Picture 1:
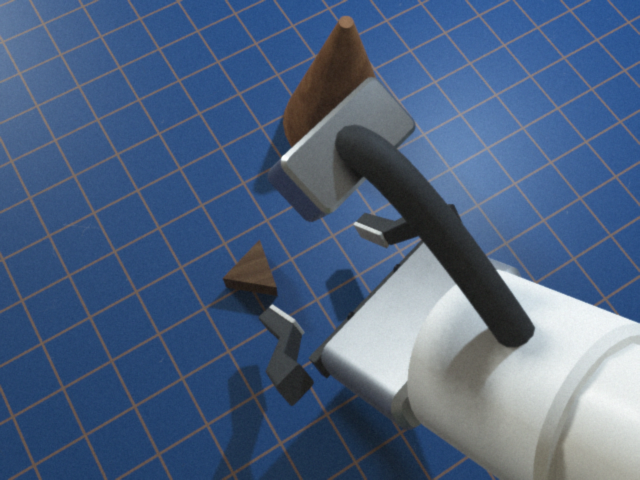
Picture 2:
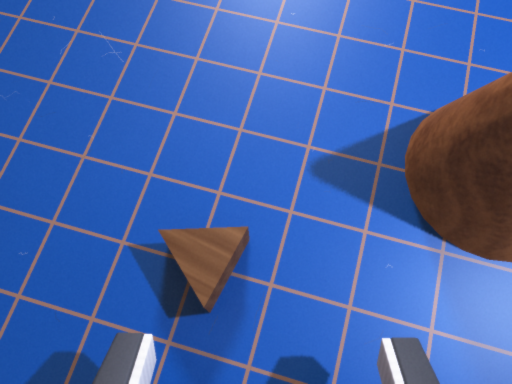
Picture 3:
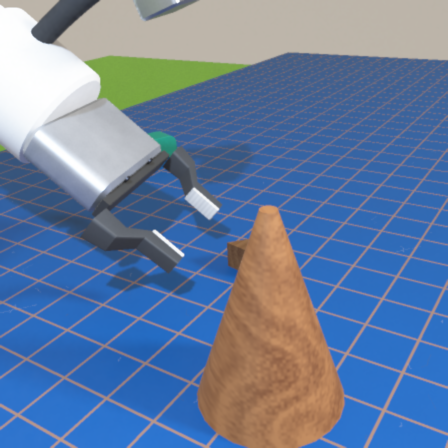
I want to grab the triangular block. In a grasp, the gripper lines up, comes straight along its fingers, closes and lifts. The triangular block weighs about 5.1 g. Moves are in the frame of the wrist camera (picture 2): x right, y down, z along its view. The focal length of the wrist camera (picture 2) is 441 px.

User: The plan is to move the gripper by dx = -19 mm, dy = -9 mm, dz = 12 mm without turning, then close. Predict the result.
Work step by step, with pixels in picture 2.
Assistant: Open fingertips: [104, 306] and [308, 309]
Their height above the table: 25 mm
Way in: clear.
Between the pads: nothing. They close 5 mm short of it.
Answer: The fingers miss it, and close on air.
